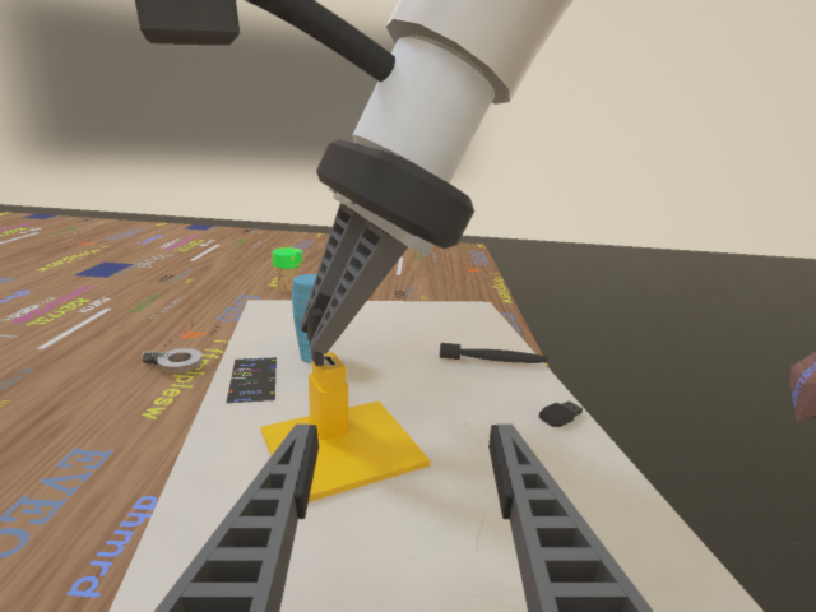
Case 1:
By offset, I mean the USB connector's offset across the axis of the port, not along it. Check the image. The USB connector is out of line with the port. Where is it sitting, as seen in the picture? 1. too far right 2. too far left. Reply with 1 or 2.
2

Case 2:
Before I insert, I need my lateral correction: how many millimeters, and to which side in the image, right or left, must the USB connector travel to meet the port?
6.4 mm, right

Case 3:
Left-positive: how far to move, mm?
-6.4 mm

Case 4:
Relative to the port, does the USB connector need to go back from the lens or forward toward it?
Back from the lens, 3.4 mm.

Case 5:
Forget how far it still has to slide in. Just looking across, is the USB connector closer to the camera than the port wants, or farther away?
closer
